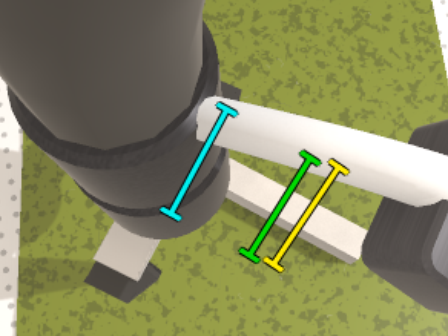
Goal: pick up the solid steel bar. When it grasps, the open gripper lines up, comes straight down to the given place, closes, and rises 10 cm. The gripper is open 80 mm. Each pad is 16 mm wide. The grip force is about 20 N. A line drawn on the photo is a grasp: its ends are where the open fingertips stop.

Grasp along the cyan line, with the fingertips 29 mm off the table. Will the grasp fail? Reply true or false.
true
